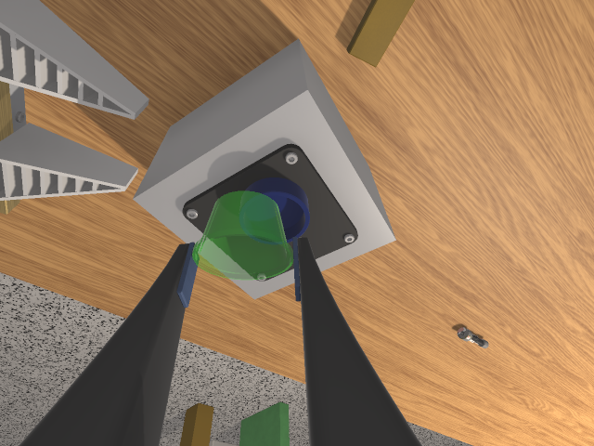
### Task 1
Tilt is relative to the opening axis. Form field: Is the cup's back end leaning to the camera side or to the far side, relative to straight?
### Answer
The back end leans 15.3° to the far side.
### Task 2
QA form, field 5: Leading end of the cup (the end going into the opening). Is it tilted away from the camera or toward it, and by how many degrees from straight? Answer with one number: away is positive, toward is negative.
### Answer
-15.3°
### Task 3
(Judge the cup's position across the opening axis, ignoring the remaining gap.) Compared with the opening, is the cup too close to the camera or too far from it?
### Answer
Too close
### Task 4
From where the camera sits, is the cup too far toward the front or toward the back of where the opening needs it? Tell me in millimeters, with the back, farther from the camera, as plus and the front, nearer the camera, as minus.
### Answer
-20 mm
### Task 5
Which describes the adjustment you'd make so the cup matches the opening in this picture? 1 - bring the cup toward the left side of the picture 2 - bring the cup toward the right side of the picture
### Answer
2
